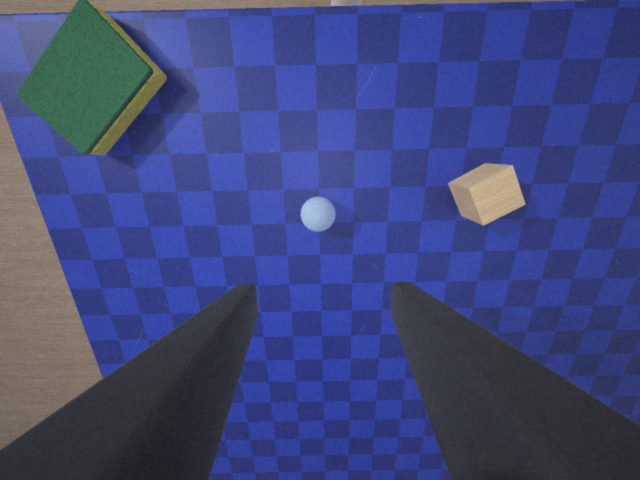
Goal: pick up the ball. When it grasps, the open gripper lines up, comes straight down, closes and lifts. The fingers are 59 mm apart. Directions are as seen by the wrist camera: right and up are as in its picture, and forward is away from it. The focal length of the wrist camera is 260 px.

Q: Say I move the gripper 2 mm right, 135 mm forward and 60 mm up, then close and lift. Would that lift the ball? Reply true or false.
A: false

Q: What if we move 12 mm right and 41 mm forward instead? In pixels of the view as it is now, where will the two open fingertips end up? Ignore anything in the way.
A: (294, 283) and (393, 282)

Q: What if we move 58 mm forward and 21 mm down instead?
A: (278, 311) and (367, 310)

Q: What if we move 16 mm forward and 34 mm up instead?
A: (265, 223) and (382, 222)

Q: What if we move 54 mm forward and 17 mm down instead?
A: (277, 306) and (368, 305)
